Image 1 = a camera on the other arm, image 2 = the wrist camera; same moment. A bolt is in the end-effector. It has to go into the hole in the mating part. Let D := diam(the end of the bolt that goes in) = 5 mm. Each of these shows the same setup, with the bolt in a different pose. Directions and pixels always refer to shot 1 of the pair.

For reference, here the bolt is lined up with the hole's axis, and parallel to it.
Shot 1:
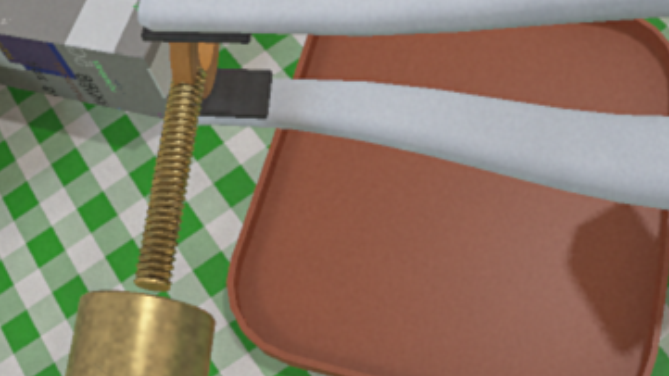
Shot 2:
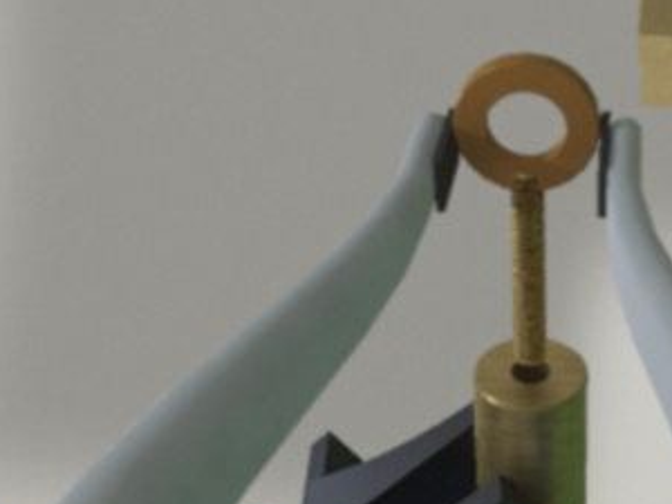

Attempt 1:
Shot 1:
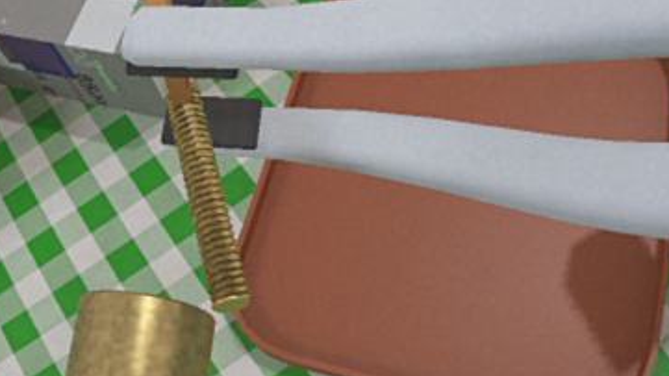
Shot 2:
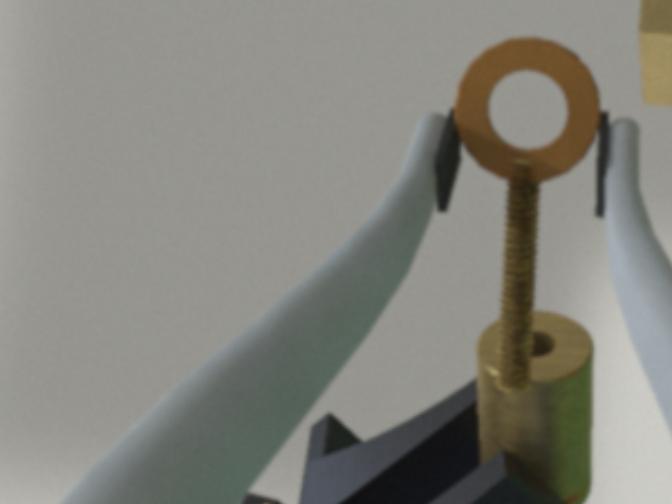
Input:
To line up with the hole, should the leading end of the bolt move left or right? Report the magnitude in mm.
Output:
Left, 10.2 mm
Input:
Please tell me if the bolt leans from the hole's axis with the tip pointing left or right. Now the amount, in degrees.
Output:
Right, 19.4°
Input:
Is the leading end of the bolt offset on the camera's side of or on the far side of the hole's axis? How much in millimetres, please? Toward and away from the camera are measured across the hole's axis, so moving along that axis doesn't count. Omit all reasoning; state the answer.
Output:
Camera's side, 4.6 mm
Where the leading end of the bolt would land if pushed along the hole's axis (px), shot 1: [230, 313]

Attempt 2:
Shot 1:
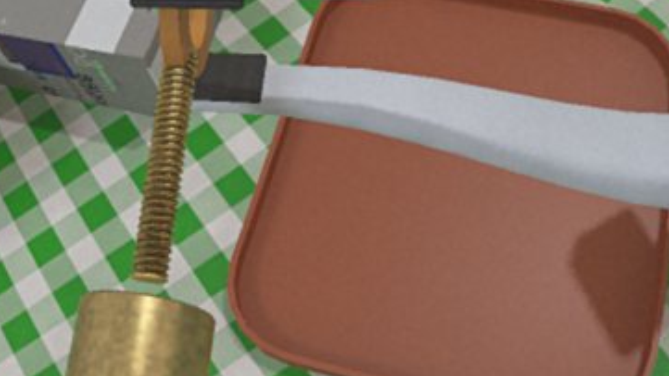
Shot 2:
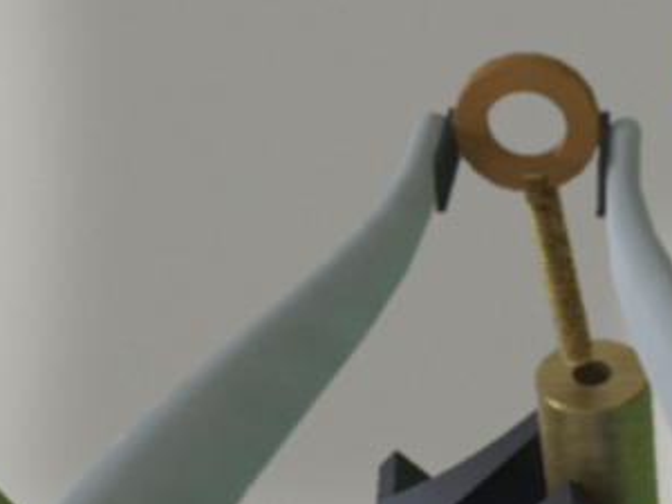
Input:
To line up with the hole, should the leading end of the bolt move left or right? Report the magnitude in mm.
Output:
Right, 0.5 mm
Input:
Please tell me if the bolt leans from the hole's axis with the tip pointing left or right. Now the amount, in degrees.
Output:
Right, 2.0°
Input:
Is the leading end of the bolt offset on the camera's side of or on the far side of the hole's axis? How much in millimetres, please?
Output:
Camera's side, 1.8 mm
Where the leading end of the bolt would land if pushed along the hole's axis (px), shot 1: [144, 305]
